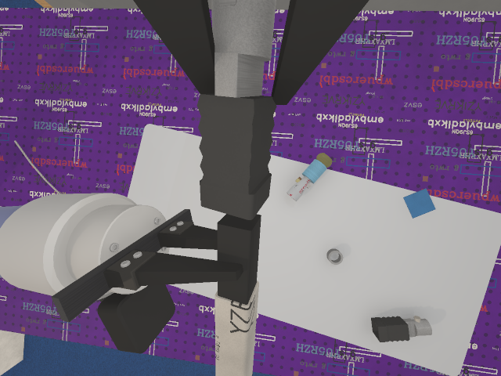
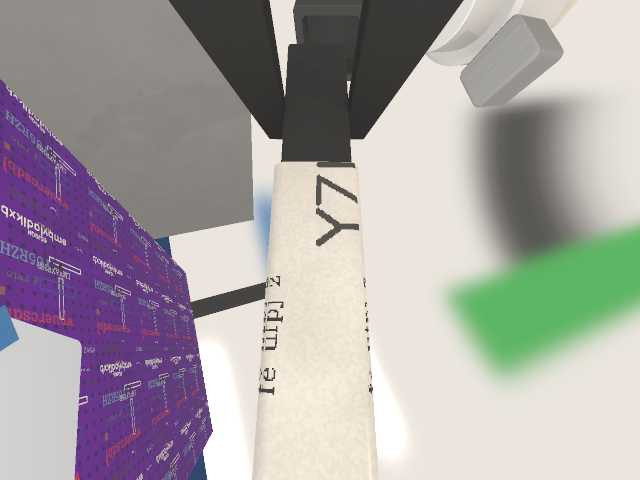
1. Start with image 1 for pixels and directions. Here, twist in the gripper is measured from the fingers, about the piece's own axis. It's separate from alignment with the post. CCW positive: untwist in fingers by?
+23°

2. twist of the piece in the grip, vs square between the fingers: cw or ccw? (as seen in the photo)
cw

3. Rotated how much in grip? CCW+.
-23°

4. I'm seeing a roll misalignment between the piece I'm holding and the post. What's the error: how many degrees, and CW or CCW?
4° CW

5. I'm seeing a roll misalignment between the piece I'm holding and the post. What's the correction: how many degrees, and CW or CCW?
4° CCW

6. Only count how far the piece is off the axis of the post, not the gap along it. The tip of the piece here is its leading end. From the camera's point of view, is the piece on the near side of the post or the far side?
The near side.

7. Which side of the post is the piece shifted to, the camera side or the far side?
The camera side, 4.8 mm.

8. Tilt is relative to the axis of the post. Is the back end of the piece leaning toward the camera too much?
Yes

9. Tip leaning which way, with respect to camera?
Away from the camera.

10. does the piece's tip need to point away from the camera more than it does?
no

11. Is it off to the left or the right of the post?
left

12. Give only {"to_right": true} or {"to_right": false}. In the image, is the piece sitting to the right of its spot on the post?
{"to_right": false}
